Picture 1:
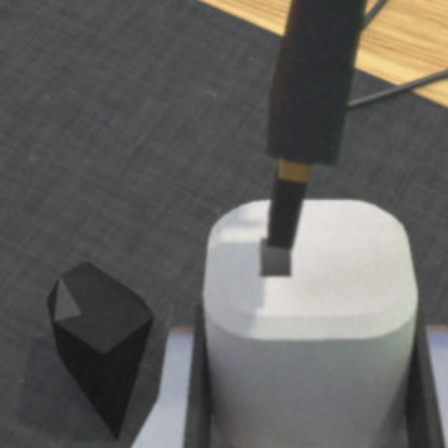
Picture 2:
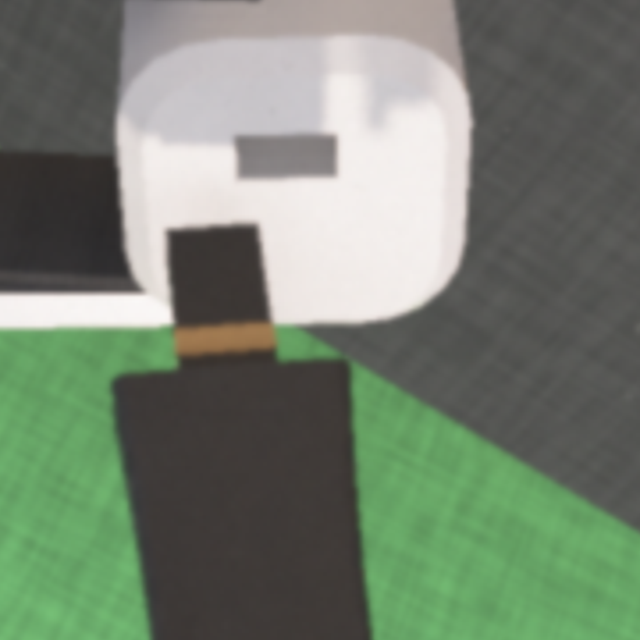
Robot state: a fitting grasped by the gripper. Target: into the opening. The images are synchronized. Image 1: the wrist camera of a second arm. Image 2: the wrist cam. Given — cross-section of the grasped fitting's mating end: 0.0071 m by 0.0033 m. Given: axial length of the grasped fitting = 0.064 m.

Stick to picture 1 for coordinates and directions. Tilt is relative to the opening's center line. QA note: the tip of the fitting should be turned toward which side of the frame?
Right
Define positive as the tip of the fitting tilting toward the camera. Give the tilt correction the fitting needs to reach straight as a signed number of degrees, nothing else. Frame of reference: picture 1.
-5
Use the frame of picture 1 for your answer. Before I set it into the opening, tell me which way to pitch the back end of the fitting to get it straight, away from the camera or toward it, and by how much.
Toward the camera by 5°
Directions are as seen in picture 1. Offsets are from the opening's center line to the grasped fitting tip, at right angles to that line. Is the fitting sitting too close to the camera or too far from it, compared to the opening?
Too close
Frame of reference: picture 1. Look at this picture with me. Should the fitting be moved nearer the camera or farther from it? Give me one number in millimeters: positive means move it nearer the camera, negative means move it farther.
-5.9 mm
